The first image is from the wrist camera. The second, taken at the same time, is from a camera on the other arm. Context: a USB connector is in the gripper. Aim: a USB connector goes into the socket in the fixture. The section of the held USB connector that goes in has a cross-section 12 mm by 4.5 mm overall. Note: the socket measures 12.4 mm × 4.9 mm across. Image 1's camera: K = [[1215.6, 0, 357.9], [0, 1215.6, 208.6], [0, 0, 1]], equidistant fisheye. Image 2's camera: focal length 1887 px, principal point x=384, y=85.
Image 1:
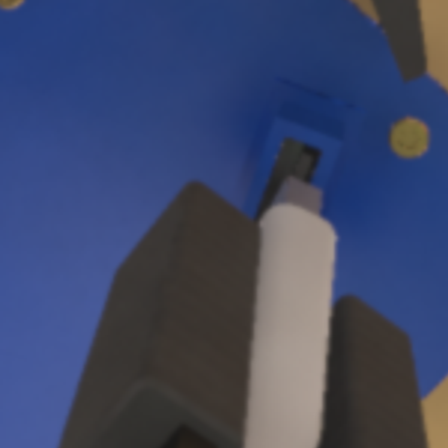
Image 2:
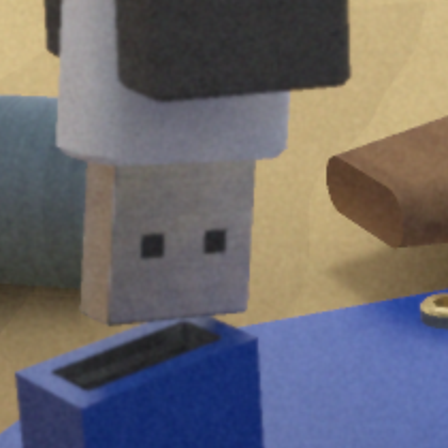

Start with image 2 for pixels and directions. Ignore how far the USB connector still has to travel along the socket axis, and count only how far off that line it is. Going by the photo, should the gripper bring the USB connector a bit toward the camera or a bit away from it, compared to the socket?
A bit toward the camera, 3 mm.

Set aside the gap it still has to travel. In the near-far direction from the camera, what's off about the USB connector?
It's too far from the camera.

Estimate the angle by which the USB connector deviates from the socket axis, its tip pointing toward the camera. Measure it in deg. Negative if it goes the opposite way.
10

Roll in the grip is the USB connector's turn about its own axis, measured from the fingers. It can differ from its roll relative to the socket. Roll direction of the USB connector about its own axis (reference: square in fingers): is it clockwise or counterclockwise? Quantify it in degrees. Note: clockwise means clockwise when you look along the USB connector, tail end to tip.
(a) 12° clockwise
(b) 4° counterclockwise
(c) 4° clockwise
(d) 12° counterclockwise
d

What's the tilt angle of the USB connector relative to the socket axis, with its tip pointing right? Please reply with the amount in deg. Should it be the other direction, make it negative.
-7

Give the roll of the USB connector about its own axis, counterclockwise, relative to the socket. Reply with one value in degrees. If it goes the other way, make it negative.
-7

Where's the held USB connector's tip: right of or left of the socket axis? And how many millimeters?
Right, 2 mm
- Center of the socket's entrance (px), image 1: x=285, y=190
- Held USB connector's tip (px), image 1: x=282, y=223
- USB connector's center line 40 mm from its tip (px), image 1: x=249, y=425
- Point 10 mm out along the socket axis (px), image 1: x=279, y=211
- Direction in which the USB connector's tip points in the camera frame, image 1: [0.02, -0.44, 0.90]
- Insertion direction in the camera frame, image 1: [0.01, -0.24, 0.97]
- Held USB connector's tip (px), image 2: x=164, y=312
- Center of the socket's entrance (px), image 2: x=138, y=354
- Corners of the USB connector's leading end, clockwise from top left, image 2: x=78, y=313, x=217, y=299, x=249, y=312, x=107, y=327
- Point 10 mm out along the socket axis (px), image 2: x=128, y=227
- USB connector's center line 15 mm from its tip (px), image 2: x=175, y=113
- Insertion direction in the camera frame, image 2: [0.03, 0.96, 0.29]
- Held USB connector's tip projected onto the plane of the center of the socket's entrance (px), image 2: x=166, y=336
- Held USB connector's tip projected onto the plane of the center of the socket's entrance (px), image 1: x=284, y=219

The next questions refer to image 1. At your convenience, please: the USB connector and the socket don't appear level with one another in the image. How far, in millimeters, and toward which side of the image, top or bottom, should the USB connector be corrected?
Toward the top, 3 mm

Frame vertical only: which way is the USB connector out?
Toward the bottom
